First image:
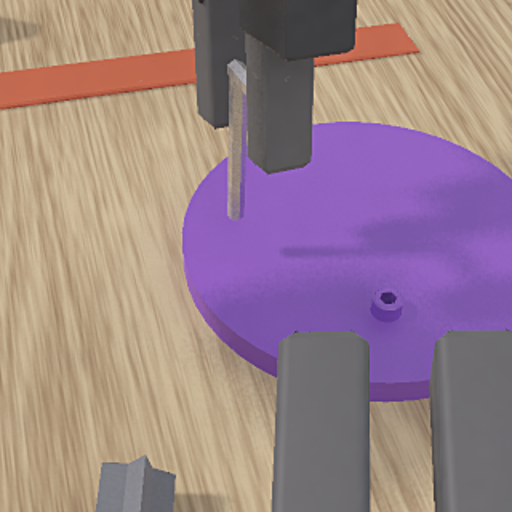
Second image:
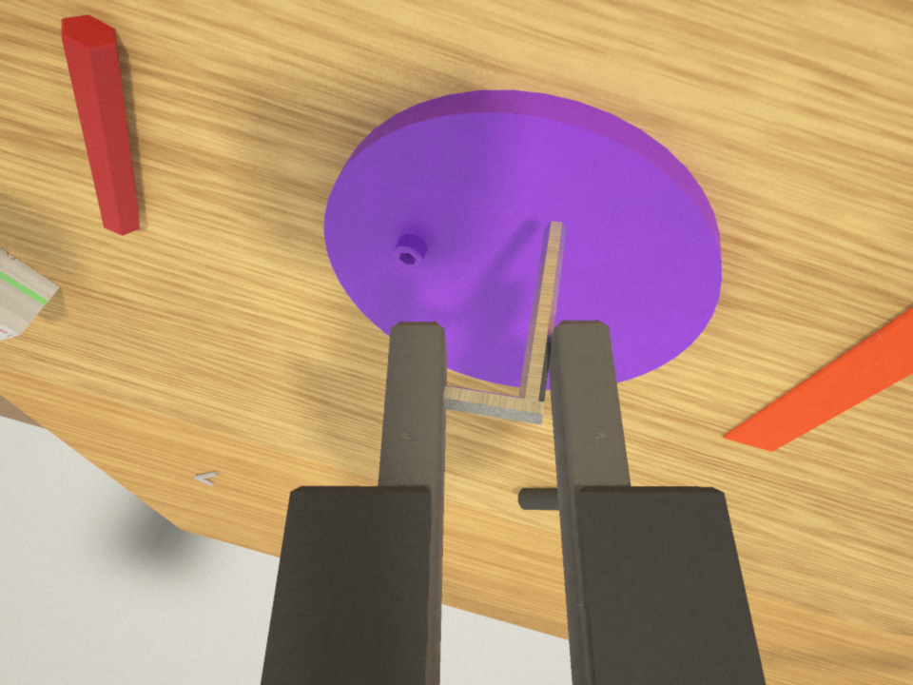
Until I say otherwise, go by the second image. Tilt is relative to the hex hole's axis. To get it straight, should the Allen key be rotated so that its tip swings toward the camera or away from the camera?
Away from the camera
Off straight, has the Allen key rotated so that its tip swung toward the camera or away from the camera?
Toward the camera
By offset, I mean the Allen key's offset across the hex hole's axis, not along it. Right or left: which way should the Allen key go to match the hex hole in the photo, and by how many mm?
Left, 28 mm
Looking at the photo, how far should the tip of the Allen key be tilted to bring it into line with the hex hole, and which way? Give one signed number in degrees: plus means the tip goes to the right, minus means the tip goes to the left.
3°
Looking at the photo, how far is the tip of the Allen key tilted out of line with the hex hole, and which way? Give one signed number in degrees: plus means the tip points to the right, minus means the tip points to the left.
-3°
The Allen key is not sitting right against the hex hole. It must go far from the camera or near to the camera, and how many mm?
Far from the camera, by 30 mm.
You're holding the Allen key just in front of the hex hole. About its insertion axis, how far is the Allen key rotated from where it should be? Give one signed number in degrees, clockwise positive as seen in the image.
+12°
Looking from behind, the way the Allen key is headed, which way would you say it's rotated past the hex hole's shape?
Clockwise.
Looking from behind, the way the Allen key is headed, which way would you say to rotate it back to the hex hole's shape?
Counterclockwise.
